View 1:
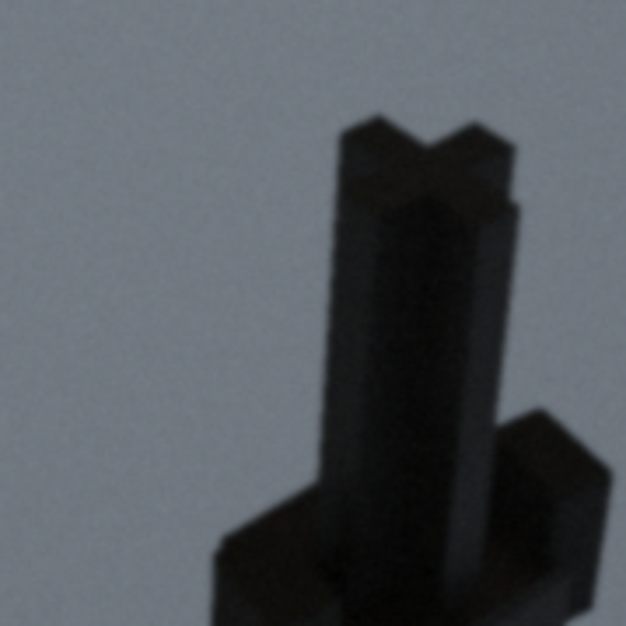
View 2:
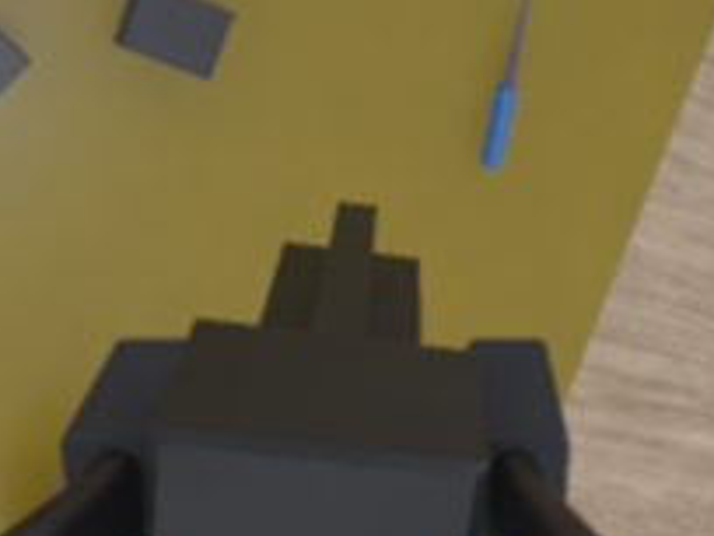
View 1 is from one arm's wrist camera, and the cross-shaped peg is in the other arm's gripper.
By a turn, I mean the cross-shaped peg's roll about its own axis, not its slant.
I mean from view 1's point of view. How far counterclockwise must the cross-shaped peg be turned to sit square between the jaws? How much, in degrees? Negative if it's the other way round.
-8
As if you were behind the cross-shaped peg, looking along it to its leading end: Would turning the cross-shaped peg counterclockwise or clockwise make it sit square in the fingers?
counterclockwise
